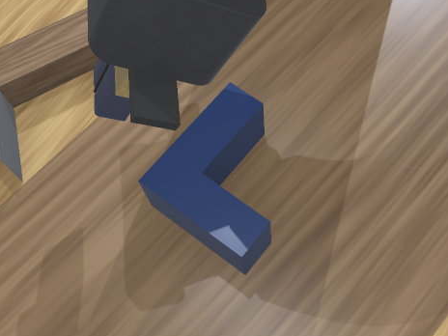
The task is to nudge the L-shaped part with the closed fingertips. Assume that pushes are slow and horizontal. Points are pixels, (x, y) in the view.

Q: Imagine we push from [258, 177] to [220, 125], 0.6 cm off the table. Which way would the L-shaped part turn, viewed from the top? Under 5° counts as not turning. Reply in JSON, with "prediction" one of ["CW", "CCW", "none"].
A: {"prediction": "CCW"}
